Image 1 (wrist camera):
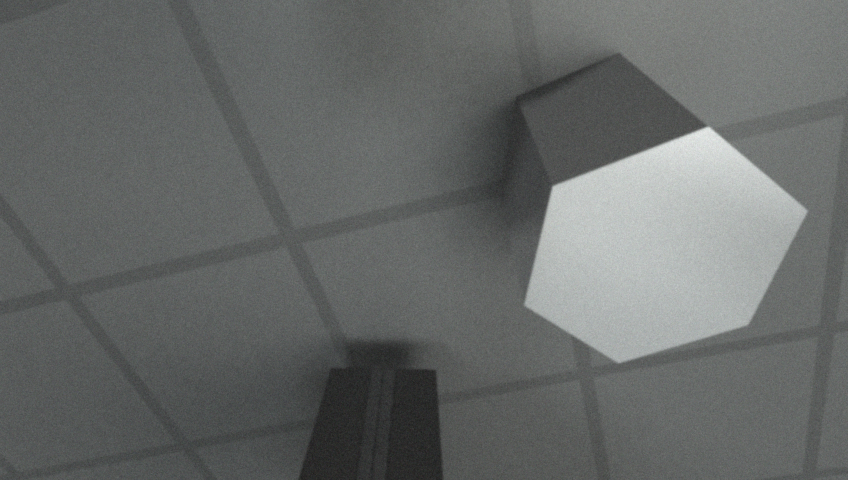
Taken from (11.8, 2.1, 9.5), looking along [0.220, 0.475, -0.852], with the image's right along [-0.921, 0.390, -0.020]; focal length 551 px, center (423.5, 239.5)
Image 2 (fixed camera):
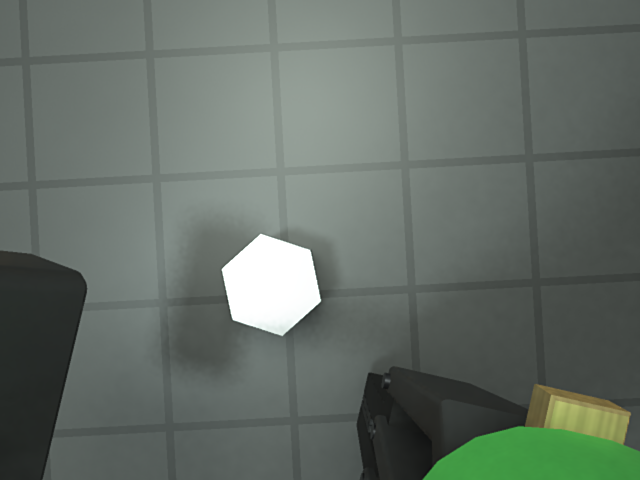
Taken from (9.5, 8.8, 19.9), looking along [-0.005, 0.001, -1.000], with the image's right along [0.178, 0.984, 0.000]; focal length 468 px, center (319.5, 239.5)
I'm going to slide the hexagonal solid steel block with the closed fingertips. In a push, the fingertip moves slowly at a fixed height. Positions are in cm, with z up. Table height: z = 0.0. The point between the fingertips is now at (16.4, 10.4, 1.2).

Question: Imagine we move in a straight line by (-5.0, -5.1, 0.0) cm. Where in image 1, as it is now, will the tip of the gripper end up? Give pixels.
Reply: (537, 107)

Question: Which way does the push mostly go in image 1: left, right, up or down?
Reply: up

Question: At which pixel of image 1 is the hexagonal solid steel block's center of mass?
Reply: (618, 197)

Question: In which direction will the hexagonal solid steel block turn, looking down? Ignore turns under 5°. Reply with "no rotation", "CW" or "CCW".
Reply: CW

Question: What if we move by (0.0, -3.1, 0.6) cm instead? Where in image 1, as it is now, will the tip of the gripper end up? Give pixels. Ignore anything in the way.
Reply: (310, 317)

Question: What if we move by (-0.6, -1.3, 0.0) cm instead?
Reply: (384, 357)
